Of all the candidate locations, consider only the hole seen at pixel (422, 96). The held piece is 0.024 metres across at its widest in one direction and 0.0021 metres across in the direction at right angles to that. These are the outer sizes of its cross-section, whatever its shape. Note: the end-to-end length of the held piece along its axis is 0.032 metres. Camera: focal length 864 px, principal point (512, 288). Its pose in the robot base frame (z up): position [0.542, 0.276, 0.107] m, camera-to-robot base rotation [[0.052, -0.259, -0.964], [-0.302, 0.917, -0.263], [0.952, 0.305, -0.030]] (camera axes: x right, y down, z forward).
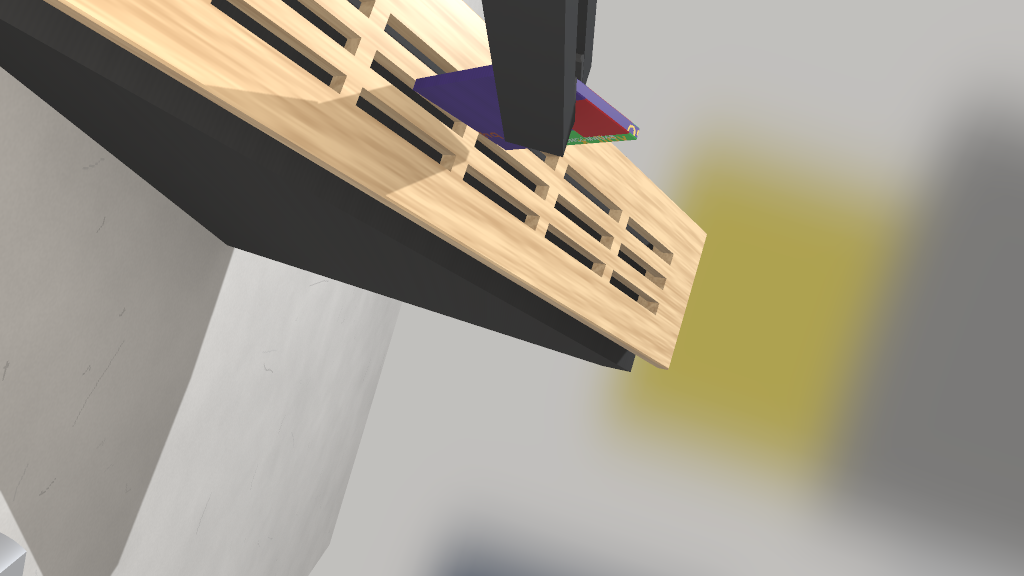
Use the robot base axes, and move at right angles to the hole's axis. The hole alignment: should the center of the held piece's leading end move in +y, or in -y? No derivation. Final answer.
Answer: +y

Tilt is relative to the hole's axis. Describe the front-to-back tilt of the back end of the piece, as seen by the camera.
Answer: Leaning toward the camera

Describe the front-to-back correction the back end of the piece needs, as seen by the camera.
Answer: Leaning away from the camera

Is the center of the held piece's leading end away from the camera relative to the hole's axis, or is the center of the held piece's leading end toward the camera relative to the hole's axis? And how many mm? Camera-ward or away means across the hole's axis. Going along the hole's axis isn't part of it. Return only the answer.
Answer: Away, 7.2 mm

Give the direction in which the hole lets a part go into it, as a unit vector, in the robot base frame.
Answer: [-0.62, -0.05, -0.78]

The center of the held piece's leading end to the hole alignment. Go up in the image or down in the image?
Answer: Up

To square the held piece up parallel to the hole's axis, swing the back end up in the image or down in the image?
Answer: Down

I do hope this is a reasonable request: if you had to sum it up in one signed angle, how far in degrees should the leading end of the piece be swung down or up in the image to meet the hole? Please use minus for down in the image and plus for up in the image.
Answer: +5°

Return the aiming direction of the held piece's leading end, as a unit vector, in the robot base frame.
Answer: [-0.72, -0.04, -0.70]

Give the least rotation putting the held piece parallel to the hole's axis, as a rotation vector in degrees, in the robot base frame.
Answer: [0, -8, 1]
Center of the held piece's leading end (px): (462, 116)
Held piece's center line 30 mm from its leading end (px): (585, 100)
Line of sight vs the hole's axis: 44 deg
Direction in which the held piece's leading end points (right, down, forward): [-0.69, -0.06, 0.72]
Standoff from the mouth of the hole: 3.0 mm
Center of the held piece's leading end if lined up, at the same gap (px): (433, 96)
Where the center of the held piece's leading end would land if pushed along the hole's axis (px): (450, 116)
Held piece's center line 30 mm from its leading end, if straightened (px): (598, 116)
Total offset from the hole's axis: 8.1 mm
